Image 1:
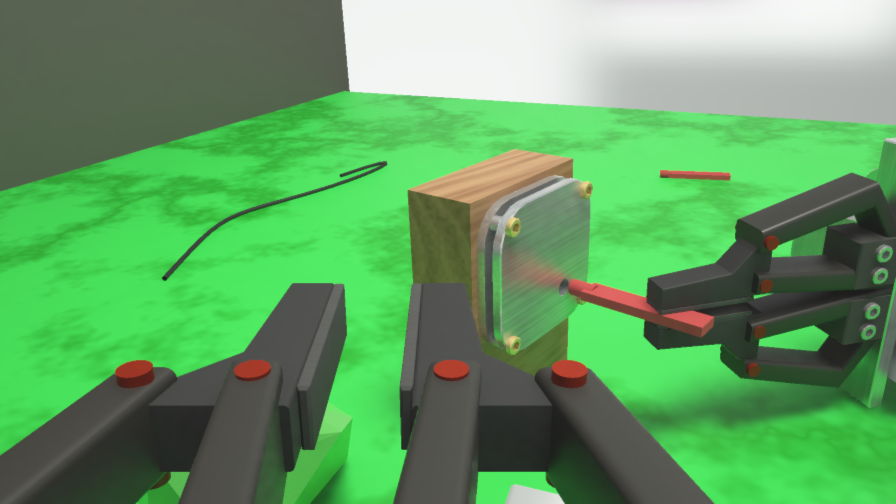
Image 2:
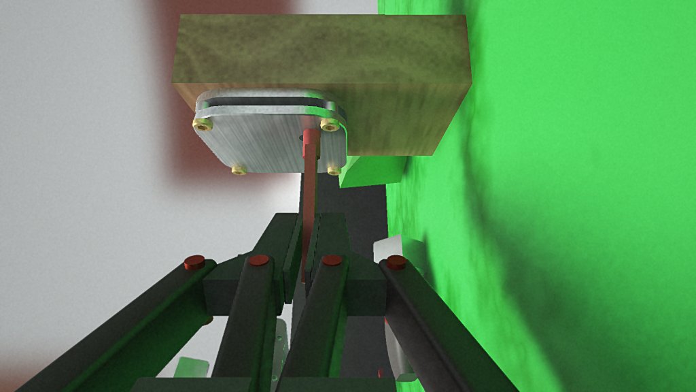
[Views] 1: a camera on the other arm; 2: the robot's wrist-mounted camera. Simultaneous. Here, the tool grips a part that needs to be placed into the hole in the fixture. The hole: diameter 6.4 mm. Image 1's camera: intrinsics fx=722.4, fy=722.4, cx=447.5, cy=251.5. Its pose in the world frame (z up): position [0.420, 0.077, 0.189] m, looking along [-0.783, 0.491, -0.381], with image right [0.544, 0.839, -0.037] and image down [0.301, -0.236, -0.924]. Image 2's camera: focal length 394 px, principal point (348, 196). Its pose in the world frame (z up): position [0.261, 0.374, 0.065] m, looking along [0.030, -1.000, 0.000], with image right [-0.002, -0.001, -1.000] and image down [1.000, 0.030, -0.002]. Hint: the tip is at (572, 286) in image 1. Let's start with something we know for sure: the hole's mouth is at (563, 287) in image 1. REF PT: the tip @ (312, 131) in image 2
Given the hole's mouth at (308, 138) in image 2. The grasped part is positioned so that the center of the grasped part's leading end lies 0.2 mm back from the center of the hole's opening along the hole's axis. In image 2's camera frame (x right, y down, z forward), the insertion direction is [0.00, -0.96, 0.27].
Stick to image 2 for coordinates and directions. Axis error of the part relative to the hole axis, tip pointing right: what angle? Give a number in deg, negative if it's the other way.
-0.3

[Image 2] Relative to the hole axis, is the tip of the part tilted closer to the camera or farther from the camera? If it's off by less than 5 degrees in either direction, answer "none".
none

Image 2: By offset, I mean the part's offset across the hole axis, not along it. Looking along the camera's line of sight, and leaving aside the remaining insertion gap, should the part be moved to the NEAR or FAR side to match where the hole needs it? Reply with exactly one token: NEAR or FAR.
FAR

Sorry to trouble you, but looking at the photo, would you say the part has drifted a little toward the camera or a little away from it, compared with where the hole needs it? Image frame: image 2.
toward
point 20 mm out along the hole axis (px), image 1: (615, 301)
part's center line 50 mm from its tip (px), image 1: (707, 327)
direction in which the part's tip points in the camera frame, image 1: [-0.75, -0.23, 0.62]
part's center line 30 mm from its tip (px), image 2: (310, 219)
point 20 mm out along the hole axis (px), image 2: (306, 192)
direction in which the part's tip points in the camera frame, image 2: [0.00, -0.97, 0.24]
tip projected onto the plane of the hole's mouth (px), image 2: (312, 131)
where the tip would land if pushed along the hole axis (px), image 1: (571, 286)
